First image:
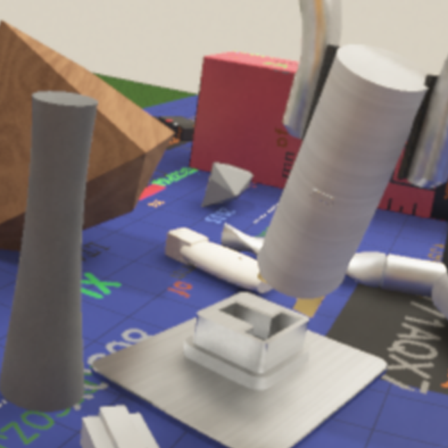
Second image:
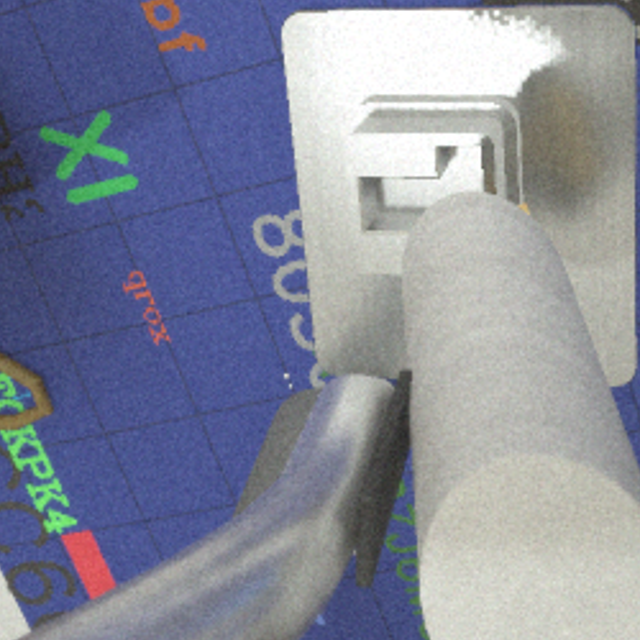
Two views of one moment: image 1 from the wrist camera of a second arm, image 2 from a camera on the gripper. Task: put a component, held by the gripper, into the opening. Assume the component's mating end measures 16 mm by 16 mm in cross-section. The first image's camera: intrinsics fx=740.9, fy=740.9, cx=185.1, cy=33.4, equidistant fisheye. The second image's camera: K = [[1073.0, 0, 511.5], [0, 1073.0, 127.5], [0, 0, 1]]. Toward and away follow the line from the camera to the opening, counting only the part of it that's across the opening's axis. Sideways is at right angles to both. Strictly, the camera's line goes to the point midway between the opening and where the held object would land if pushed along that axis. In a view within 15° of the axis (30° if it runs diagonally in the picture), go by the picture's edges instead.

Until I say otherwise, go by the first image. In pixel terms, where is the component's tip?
(291, 287)
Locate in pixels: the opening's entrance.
(254, 316)
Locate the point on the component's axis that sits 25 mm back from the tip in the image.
(330, 197)
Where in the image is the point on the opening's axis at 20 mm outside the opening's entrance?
(266, 242)
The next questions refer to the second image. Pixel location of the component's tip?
(483, 274)
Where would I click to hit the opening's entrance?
(422, 206)
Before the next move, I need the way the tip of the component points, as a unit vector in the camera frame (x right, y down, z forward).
[-0.12, -0.34, 0.93]
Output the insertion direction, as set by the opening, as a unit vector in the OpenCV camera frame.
[0.14, -0.30, 0.94]
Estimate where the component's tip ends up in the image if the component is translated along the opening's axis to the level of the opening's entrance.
(499, 233)
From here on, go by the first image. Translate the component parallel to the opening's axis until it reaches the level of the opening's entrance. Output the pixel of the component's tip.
(281, 336)
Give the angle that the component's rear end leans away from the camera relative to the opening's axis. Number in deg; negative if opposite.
-10
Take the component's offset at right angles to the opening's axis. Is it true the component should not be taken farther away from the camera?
No
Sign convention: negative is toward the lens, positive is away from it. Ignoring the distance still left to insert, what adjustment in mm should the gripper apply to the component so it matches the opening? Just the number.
8.6
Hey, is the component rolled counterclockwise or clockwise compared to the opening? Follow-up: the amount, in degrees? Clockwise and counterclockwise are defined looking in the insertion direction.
15° counterclockwise
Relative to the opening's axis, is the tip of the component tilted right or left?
left
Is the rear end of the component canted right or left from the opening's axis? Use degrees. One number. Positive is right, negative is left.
12
